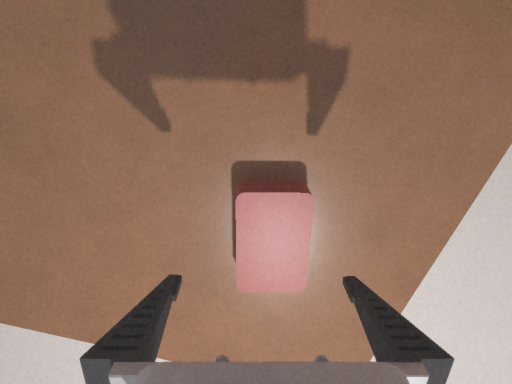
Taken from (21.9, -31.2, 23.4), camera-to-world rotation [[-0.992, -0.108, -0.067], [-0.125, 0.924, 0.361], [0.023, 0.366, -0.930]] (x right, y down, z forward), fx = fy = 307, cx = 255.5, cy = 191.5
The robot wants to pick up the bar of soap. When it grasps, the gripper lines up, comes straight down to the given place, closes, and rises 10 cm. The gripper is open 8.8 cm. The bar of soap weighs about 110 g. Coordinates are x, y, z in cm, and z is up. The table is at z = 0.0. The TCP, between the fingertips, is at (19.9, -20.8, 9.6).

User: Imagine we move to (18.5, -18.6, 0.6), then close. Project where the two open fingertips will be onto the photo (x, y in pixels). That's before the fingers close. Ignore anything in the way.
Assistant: (218, 234) and (322, 236)

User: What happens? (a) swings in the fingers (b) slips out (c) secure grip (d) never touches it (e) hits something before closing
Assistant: c

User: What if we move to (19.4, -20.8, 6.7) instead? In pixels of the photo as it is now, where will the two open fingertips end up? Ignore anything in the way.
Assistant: (199, 250) and (337, 251)

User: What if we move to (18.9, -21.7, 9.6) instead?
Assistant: (202, 266) and (364, 267)

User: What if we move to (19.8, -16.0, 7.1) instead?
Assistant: (188, 314) and (318, 314)
